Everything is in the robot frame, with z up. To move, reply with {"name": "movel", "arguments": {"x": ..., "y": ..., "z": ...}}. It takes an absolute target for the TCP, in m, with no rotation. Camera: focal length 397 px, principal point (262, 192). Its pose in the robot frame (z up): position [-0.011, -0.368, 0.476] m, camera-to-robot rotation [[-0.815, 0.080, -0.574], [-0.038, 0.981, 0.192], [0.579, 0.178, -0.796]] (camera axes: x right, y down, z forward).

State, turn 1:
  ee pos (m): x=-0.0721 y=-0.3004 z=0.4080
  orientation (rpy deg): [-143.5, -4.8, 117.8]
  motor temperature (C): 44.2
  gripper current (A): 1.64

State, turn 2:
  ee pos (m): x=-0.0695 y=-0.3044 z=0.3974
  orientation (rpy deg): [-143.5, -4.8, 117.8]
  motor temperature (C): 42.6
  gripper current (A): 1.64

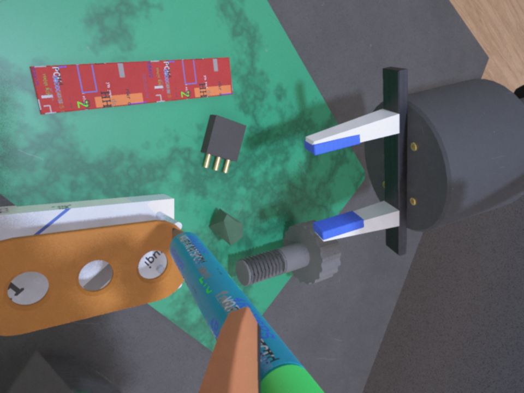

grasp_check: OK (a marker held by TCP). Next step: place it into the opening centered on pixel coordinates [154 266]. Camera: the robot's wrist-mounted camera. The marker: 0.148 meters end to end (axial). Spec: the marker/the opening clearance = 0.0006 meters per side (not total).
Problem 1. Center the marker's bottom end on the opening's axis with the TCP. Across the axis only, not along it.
{"name": "movel", "arguments": {"x": -0.0600, "y": -0.2839, "z": 0.3974}}

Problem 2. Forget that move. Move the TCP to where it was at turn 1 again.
{"name": "movel", "arguments": {"x": -0.0721, "y": -0.3004, "z": 0.4080}}
